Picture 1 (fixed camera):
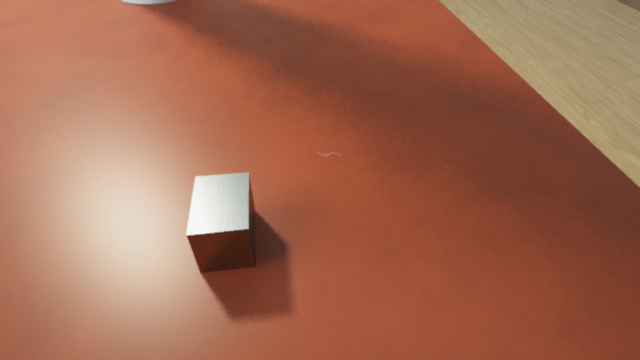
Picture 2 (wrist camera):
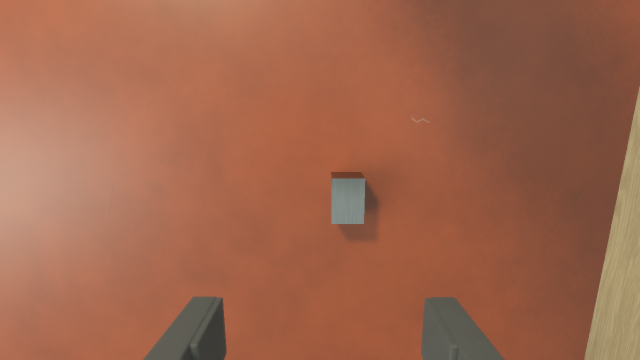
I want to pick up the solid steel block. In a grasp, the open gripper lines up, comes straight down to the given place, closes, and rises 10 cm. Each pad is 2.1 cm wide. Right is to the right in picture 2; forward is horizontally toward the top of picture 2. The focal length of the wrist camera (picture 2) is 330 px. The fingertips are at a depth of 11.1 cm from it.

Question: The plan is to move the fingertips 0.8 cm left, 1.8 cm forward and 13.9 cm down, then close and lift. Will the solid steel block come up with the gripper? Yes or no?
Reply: No

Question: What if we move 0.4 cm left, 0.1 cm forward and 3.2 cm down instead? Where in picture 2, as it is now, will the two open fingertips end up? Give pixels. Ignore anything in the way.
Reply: (237, 275) and (391, 275)

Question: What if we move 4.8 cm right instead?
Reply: (367, 326) and (566, 326)

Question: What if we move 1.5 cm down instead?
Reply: (236, 300) and (411, 301)

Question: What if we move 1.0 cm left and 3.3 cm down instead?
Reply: (225, 275) and (377, 276)
